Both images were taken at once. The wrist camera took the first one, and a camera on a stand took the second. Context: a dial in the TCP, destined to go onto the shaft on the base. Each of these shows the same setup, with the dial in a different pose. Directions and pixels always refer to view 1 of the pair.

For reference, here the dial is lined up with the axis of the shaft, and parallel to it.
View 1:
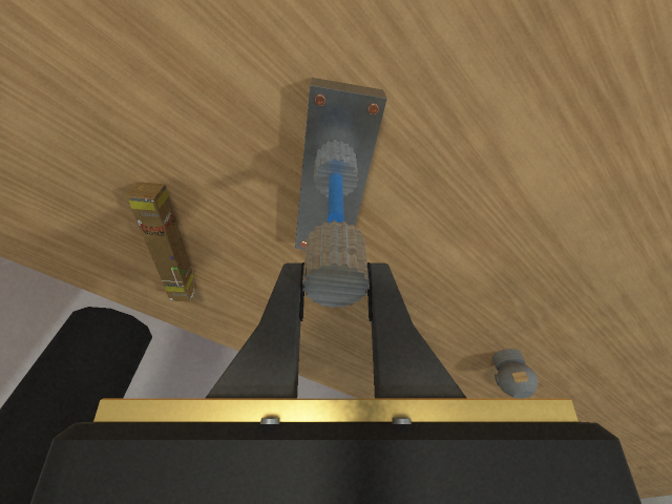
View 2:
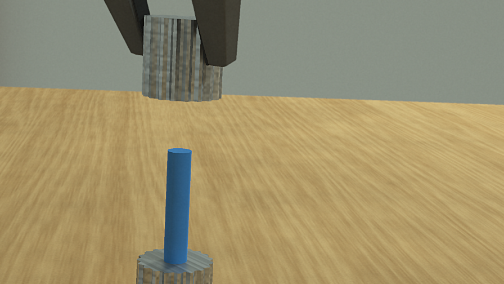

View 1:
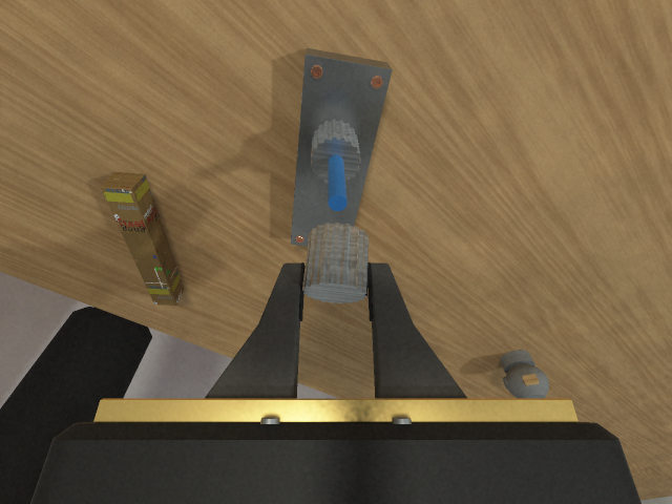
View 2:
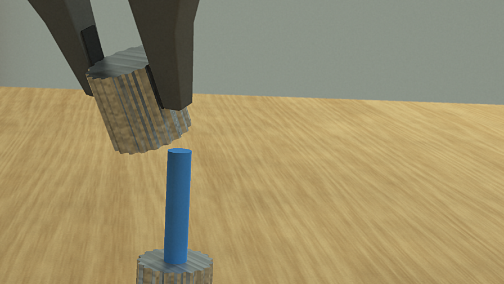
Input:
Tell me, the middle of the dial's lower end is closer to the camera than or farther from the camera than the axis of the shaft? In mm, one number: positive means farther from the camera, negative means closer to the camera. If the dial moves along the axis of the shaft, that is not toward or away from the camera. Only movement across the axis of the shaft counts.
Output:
+11.1

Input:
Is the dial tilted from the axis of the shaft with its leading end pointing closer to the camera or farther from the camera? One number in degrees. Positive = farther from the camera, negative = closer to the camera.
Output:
-22.5

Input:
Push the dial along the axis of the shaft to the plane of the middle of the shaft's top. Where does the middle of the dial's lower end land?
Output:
[338, 227]

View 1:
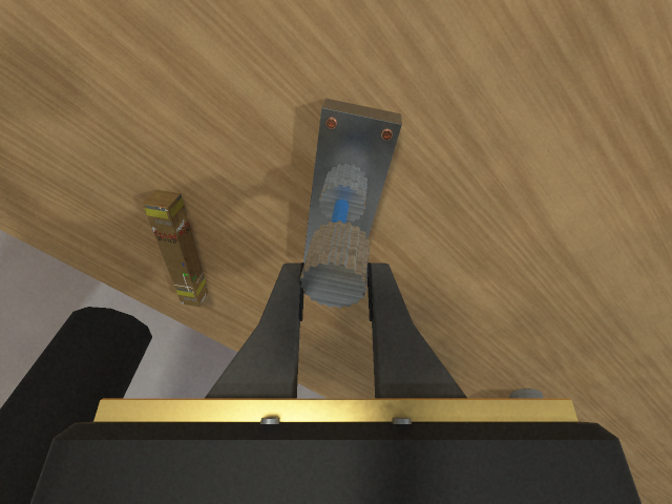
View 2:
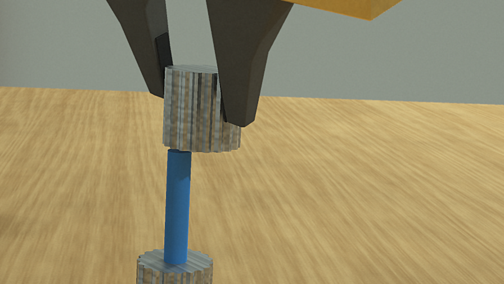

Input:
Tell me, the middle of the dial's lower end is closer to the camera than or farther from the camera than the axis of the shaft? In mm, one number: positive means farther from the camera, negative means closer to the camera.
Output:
-5.8

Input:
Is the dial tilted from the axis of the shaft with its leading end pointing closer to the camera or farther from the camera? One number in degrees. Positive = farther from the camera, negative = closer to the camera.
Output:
0.0

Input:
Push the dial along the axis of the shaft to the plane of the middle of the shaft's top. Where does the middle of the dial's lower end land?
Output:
[341, 241]

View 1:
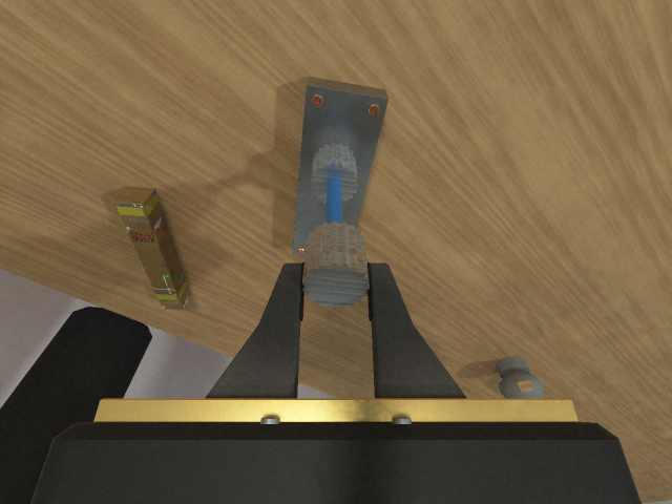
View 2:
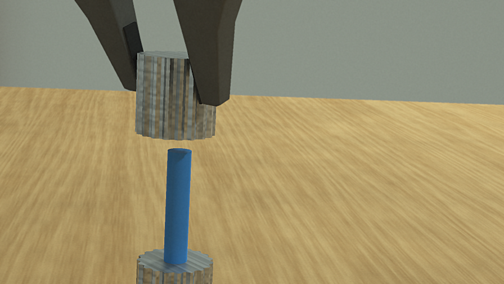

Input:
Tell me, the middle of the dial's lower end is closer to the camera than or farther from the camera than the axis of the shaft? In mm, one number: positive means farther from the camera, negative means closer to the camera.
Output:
+2.8

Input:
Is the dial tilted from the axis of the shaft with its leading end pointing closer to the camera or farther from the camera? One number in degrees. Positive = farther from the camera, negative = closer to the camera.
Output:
0.0

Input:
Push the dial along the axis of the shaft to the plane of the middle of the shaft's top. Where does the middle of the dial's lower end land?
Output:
[335, 234]

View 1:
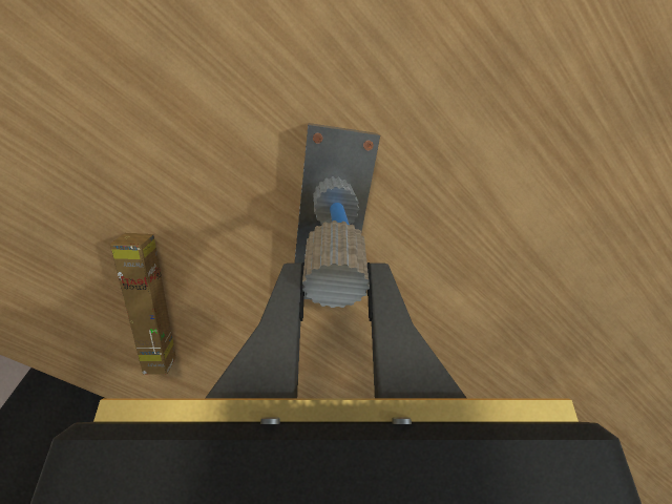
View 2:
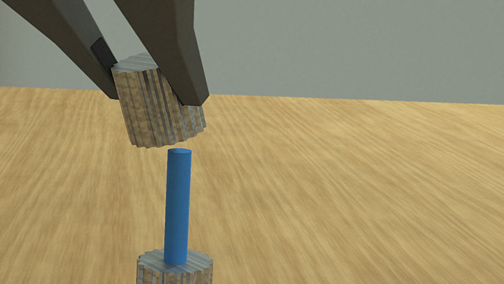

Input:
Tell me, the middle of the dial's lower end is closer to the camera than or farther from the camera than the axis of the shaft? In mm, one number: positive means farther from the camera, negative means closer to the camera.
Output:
+0.6

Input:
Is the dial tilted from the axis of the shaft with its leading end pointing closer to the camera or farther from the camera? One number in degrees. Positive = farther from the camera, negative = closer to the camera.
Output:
-15.3

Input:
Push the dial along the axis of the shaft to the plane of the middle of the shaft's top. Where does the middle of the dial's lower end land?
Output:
[334, 238]
